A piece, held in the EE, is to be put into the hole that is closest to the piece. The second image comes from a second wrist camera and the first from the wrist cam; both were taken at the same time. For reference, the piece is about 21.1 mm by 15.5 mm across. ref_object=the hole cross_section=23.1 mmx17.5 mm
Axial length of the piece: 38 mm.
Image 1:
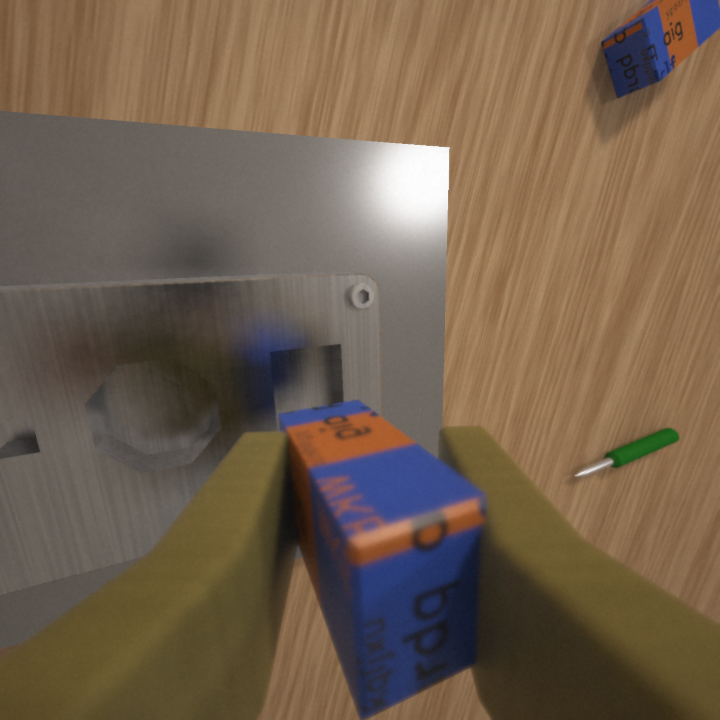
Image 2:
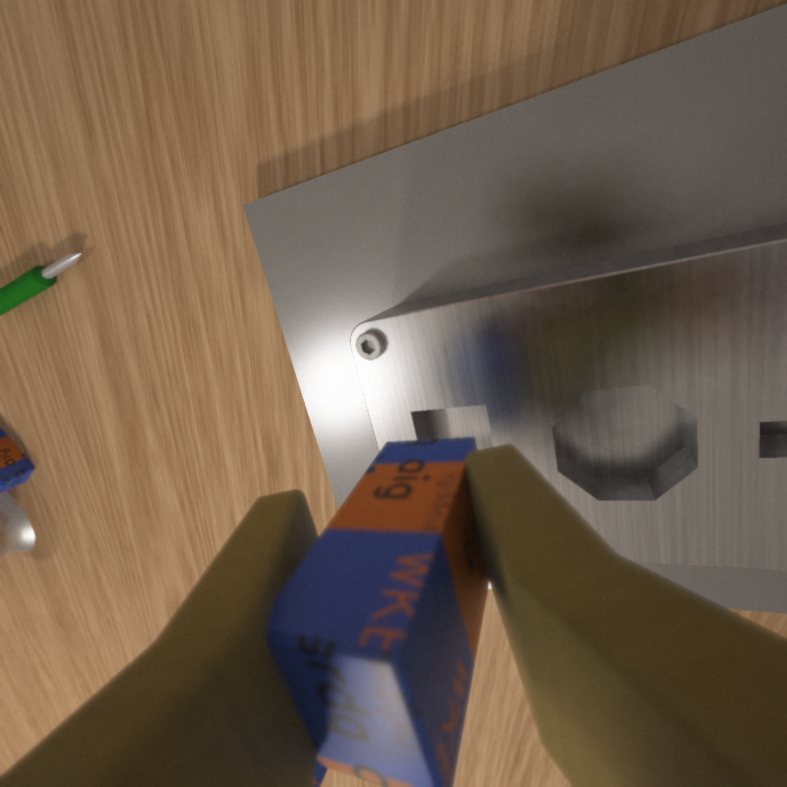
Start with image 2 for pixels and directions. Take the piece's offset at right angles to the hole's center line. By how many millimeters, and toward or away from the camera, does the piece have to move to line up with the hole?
6.2 mm away from the camera.

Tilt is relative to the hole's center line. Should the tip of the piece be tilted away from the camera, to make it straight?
Yes

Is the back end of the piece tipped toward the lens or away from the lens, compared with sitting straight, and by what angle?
Away from the lens, 2.8°
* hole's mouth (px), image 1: (309, 393)
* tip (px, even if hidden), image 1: (322, 457)
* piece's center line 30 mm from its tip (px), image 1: (392, 559)
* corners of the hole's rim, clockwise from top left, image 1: (269, 351), (341, 343), (345, 429), (278, 442)
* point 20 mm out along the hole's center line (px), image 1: (333, 423)
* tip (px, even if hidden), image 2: (442, 490)
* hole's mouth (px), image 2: (456, 454)
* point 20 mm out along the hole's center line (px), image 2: (434, 504)
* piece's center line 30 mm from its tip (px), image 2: (380, 647)
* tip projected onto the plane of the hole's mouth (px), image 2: (466, 433)
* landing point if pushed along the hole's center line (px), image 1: (297, 414)
